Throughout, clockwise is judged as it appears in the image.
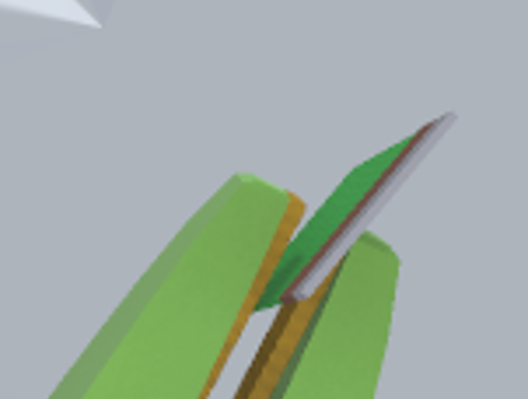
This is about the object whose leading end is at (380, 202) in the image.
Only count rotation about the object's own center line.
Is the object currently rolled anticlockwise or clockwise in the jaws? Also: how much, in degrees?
15.0° clockwise

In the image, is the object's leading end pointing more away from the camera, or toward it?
Toward
